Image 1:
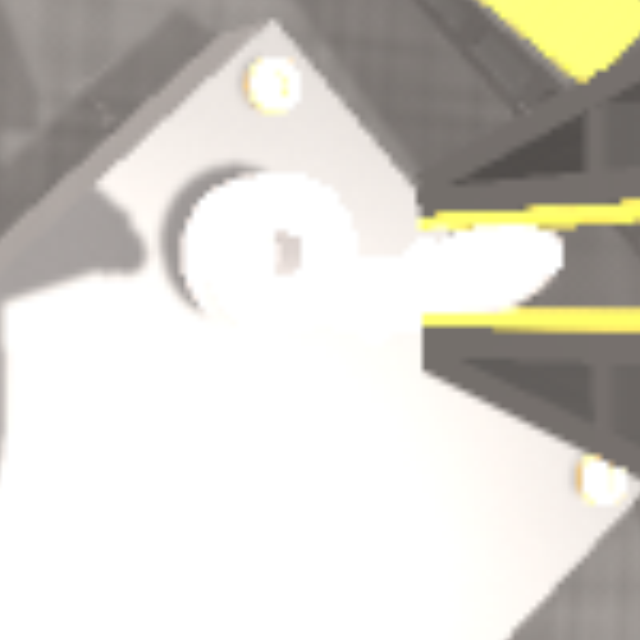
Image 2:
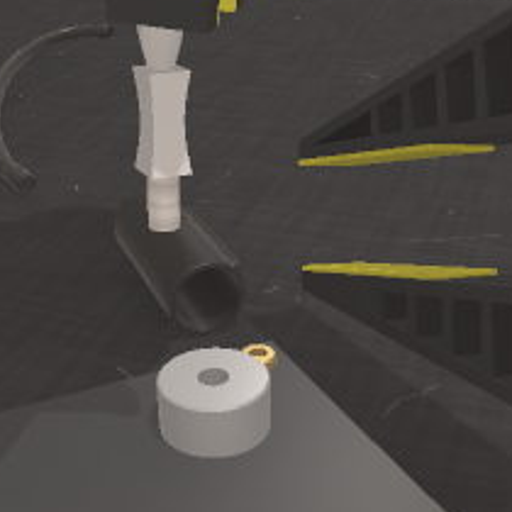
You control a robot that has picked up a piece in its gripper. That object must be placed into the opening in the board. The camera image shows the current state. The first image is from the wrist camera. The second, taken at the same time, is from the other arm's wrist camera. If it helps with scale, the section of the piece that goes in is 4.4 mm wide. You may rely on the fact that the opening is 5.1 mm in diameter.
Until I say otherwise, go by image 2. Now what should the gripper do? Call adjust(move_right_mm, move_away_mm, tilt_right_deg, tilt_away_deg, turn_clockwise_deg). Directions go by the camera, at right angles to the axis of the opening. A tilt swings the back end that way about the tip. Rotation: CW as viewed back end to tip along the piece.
adjust(6.2, 3.9, -1, -6, 0)
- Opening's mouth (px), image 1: [283, 253]
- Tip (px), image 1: [340, 308]
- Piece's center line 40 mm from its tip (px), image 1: [512, 262]
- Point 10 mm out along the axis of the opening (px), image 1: [315, 252]
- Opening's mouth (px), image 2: [213, 376]
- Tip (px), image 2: [164, 226]
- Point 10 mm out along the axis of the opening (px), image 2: [211, 322]
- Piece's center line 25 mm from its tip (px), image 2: [160, 49]
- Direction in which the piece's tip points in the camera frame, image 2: [-0.01, 0.95, 0.30]
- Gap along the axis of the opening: 28.3 mm
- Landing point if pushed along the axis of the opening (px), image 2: [174, 392]
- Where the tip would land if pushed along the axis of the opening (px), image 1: [245, 305]
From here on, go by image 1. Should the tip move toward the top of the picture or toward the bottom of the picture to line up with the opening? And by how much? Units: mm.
Up, 5.8 mm
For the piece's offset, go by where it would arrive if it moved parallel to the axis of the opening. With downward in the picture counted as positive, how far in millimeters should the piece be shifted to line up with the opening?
-5.8 mm
